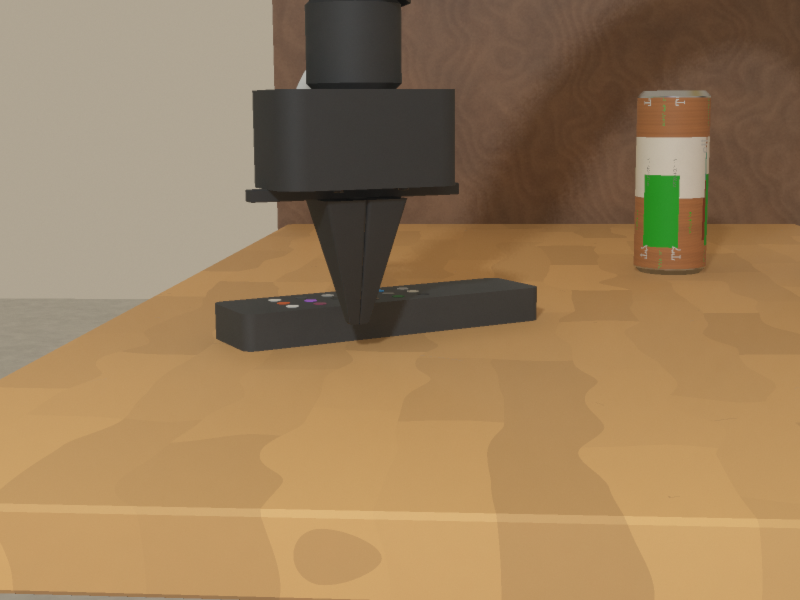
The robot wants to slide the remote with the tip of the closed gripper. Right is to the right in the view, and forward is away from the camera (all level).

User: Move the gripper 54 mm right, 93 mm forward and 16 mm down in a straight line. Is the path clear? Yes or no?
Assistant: No
